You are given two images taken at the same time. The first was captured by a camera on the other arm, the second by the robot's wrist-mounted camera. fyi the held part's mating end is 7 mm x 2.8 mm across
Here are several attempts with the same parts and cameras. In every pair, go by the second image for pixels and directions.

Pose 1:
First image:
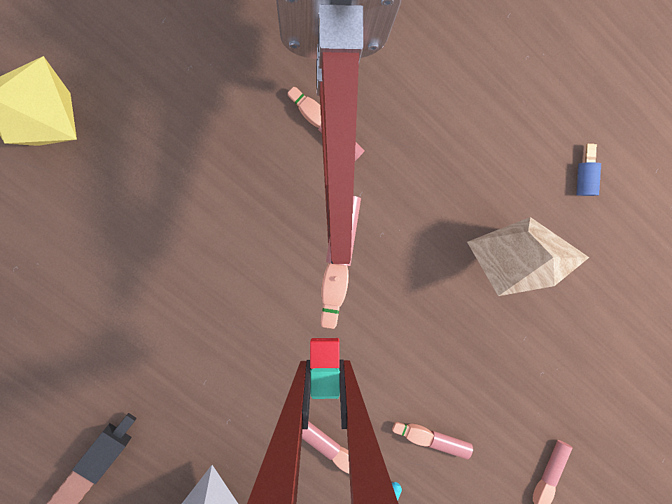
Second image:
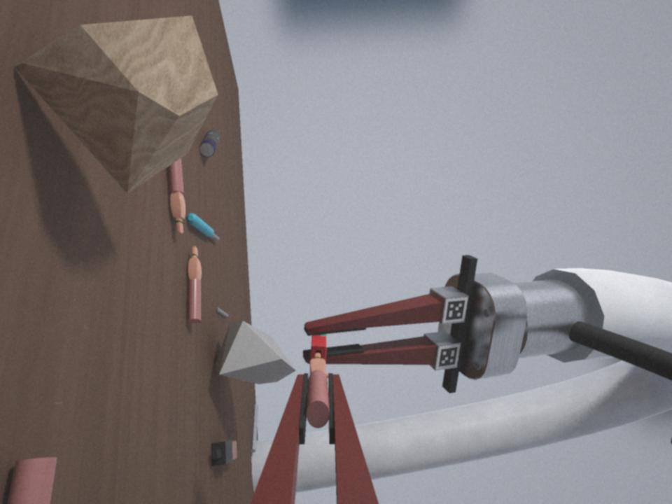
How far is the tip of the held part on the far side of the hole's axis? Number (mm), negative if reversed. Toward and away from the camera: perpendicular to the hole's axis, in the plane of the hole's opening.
-1
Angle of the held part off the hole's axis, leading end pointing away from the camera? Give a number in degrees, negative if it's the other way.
+10
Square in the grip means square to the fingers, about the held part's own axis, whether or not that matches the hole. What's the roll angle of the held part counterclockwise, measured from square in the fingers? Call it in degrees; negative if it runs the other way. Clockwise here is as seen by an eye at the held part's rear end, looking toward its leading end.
0
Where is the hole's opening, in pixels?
(318, 356)

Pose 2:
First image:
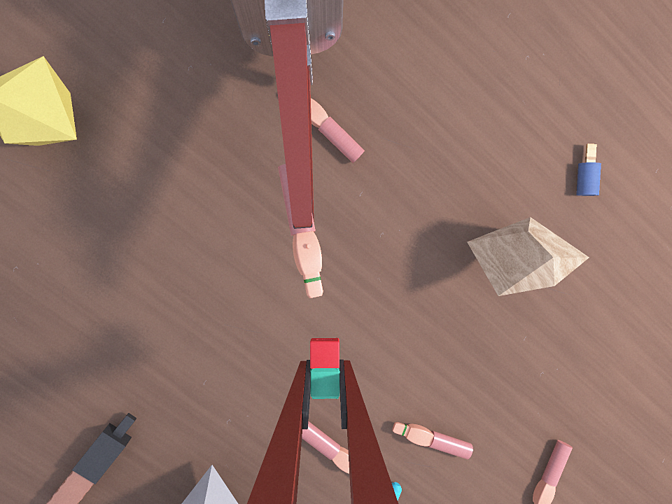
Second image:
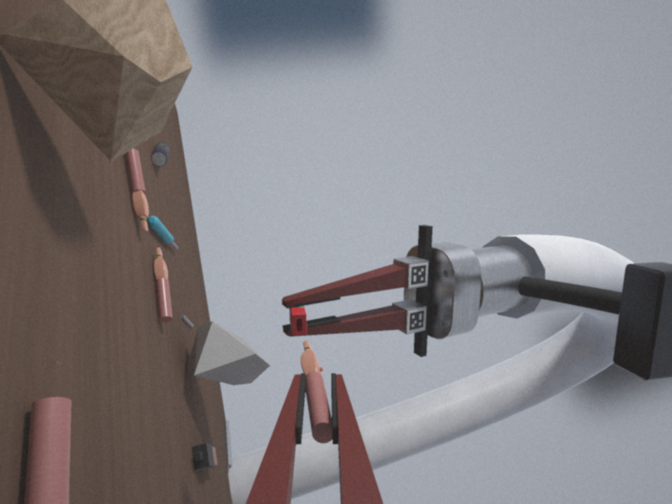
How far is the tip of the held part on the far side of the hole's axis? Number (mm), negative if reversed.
+4
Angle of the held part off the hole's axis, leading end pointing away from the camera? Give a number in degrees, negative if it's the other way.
-10
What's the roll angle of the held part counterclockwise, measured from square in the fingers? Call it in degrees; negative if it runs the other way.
+17
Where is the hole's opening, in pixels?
(299, 324)
